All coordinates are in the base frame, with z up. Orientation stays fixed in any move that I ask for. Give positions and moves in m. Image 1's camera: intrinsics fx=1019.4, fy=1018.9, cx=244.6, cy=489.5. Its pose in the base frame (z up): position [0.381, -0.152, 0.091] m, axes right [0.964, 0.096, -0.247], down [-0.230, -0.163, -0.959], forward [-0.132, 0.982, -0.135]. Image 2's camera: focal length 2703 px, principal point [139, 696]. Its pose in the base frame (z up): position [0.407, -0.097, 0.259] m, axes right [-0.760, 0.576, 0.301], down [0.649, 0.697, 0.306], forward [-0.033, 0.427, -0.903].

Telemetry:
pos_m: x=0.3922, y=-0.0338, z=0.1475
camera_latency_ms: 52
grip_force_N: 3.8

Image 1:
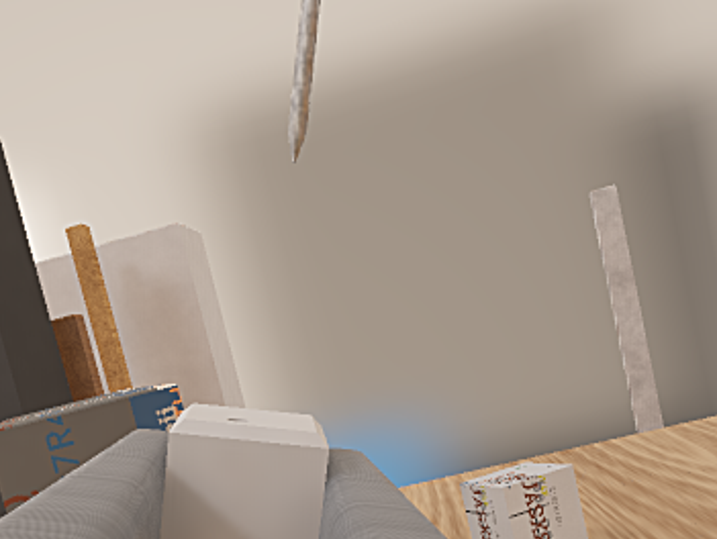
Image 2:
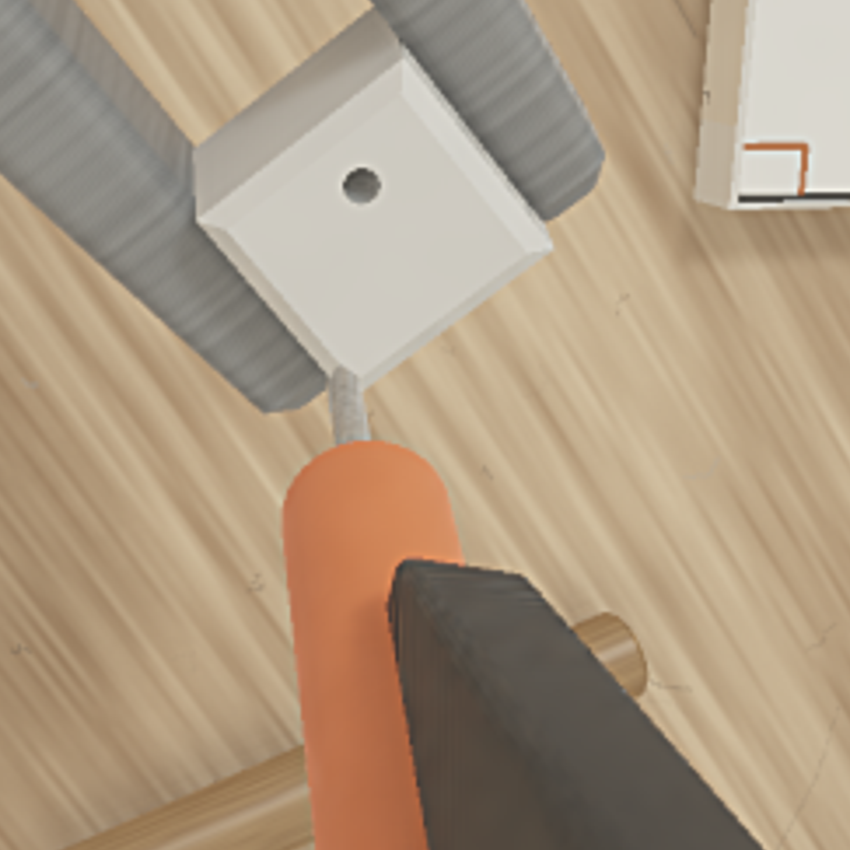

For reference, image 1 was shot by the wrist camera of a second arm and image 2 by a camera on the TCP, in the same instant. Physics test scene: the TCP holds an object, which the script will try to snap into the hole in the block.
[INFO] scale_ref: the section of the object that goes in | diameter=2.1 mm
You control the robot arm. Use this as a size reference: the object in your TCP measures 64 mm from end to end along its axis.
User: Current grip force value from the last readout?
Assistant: 3.8 N

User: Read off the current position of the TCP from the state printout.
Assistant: x=0.3922, y=-0.0338, z=0.1475

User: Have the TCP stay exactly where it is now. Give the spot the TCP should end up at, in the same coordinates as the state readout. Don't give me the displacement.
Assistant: x=0.3922, y=-0.0338, z=0.1475
